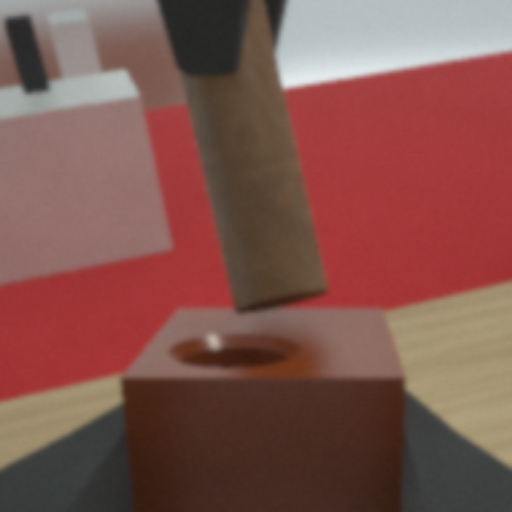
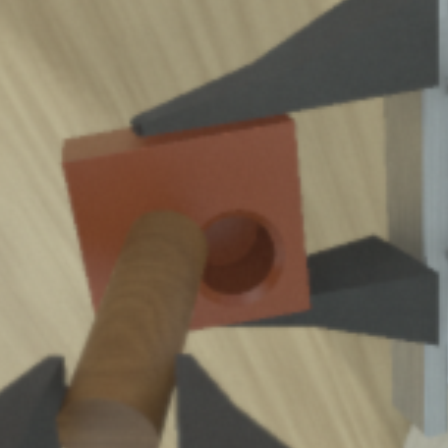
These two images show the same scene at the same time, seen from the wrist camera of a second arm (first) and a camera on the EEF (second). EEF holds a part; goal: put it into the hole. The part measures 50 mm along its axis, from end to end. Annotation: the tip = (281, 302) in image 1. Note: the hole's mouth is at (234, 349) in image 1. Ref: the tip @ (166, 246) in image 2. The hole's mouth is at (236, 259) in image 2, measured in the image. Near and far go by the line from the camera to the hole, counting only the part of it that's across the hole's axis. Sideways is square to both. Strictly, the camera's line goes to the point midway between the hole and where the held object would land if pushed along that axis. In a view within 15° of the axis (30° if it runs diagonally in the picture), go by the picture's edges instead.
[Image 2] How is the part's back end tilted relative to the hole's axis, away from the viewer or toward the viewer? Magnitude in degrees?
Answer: Away, 9 degrees
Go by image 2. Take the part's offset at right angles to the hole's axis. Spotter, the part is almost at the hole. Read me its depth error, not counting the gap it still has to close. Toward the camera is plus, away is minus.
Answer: +9 mm
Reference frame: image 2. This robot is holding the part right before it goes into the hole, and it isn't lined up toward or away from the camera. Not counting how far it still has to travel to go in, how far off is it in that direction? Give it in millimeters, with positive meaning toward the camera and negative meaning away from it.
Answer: +9 mm
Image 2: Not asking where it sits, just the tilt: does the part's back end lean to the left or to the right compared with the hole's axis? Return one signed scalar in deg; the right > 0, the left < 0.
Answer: -20
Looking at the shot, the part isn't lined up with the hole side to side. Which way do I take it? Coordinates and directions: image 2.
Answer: Right
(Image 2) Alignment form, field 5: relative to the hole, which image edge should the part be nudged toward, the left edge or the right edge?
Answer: Right edge
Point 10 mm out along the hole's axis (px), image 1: (231, 281)
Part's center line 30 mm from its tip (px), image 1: (239, 116)
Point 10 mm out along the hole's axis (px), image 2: (245, 276)
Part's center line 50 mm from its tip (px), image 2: (106, 436)
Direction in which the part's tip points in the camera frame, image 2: [0.17, -0.69, 0.71]
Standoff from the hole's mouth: 4 mm
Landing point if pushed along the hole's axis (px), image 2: (164, 239)
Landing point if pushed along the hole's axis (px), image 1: (282, 328)
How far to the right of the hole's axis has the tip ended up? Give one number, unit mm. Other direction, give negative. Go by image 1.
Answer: +8
